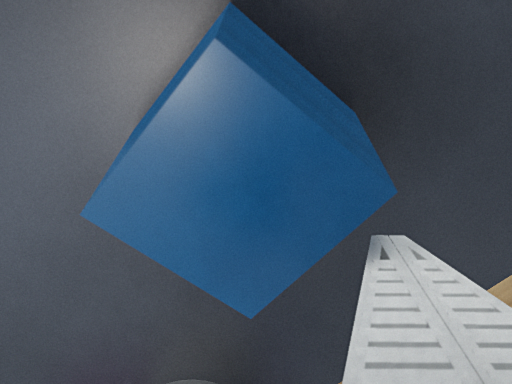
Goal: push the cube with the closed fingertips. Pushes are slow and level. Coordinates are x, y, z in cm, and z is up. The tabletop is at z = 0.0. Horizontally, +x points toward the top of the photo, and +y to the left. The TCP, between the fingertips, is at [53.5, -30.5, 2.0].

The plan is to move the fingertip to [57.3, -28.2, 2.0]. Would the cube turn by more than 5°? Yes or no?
Yes
